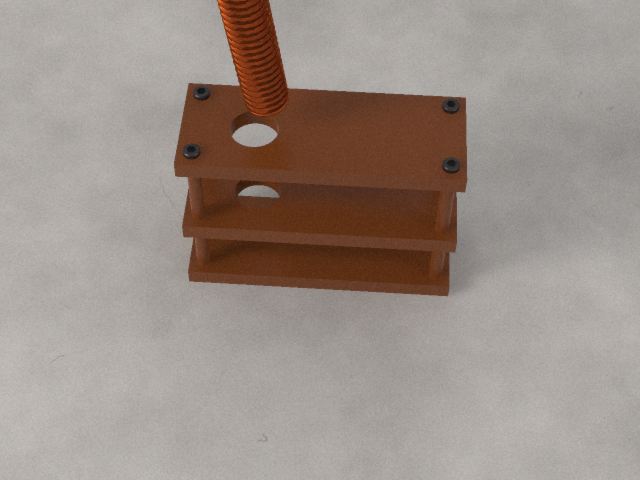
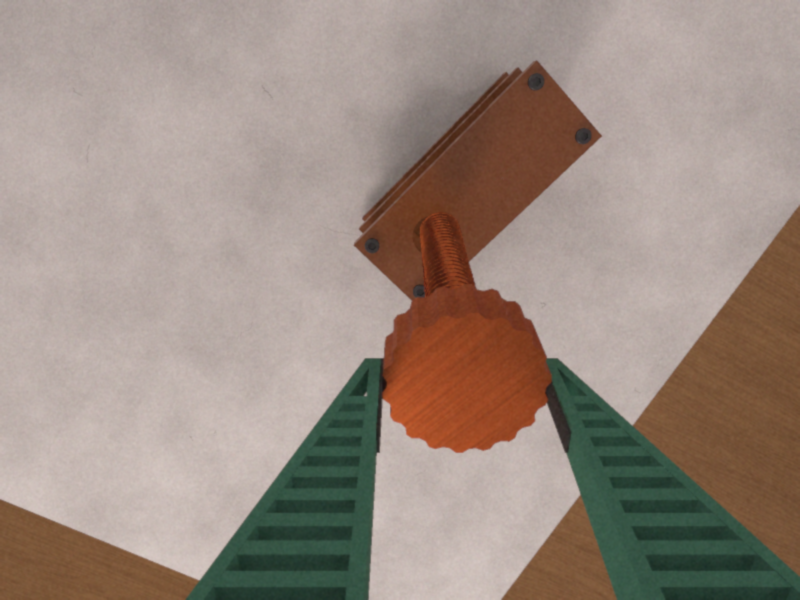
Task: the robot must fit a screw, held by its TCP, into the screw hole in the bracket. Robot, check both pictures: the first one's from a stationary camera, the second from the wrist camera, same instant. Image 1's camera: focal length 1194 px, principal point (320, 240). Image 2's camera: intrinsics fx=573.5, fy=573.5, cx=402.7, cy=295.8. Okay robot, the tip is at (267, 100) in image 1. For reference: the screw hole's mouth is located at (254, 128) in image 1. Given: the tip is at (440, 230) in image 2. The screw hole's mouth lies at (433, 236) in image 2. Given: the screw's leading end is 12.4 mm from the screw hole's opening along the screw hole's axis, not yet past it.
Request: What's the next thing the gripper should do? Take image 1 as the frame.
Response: Tilt the screw's rear end 7° right and 5° farther from the camera, pivoting on its tip. Shift the screw 4.8 mm left and 1.6 mm closer to the camera. Then push it straight in.
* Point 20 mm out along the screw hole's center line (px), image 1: (252, 88)
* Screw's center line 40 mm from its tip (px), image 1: (247, 20)
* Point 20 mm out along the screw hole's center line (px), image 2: (436, 246)
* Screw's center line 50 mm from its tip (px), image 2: (449, 285)
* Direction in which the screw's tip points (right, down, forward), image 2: [0.00, -0.45, 0.89]
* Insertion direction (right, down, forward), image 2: [-0.01, -0.30, 0.95]
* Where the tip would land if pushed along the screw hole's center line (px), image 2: (437, 224)
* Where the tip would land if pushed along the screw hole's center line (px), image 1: (268, 124)
